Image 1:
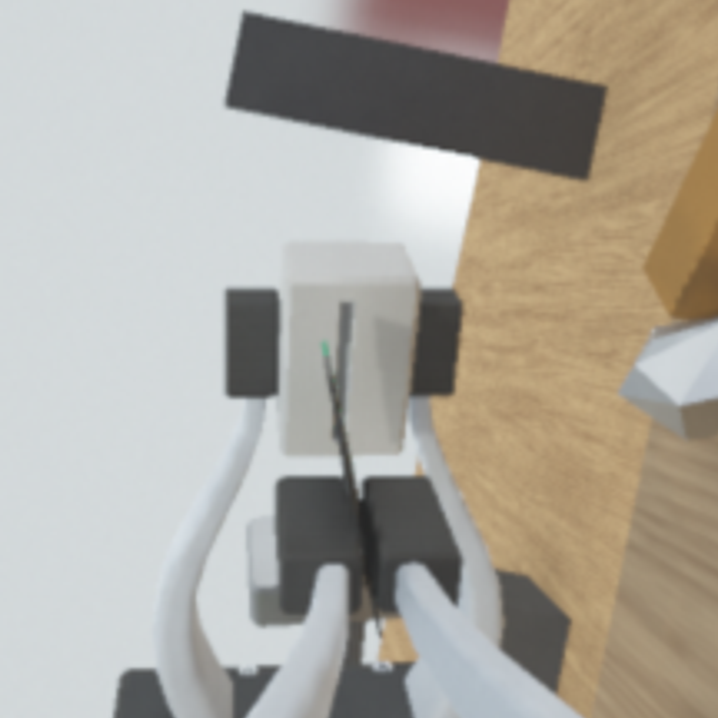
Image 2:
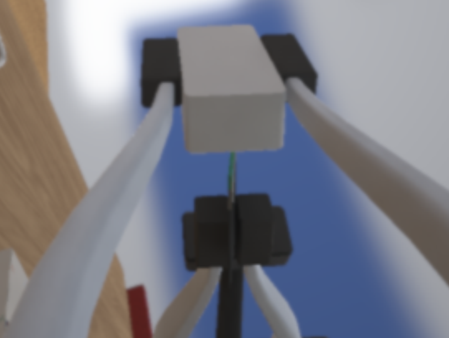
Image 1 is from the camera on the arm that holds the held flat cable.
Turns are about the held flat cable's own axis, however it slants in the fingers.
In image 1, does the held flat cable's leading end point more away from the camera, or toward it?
away
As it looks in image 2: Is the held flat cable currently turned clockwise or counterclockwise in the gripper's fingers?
clockwise
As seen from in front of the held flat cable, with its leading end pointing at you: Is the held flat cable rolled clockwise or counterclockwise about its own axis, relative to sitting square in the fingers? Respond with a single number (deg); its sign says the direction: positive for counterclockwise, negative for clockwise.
-13
